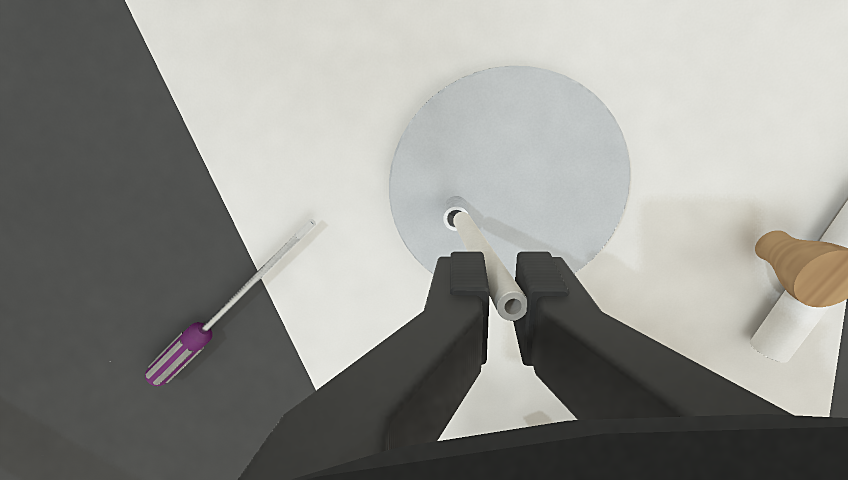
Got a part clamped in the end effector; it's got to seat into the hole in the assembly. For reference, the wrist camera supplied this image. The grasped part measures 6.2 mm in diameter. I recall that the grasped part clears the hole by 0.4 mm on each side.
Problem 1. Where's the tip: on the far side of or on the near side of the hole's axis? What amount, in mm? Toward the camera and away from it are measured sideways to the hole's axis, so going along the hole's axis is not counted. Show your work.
Tip at (462, 220), hole at (456, 218)
Gap along the axis ≈ 9.6 mm
Pushed straight in, it lands at (461, 210)
Its miss has a component of 7.7 px to the near side
Scale that way ≈ 2.49 px/mm
Offset = 7.7 / 2.49 = 3.1 mm
Answer: 3.1 mm to the near side
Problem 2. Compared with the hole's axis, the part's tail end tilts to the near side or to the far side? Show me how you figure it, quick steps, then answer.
Tip at (462, 220)
50 mm back along its center line: (491, 270)
If it were straight, that would be at (466, 295)
The difference has a component of 23.3 px to the near side
At about 3.61 px/mm, that's 23.3 / 3.61 = 6.5 mm
Its tail end leans asin(6.5 / 50) = 7° that way, so its tip points to the far side
Answer: Near side
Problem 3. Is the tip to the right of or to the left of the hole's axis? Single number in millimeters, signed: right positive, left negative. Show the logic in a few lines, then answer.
Tip at (462, 220), hole at (456, 218)
Gap along the axis ≈ 9.6 mm
Pushed straight in, it lands at (461, 210)
Its miss has a component of 5.4 px right
Scale that way ≈ 2.67 px/mm
Offset = 5.4 / 2.67 = 2.0 mm
Answer: 2.0
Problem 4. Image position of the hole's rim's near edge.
(455, 210)
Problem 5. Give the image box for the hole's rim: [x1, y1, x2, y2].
[447, 210, 465, 227]
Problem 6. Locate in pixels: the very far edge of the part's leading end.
(462, 228)
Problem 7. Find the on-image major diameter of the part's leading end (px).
18
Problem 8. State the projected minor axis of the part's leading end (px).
17
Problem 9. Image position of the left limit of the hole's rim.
(447, 219)
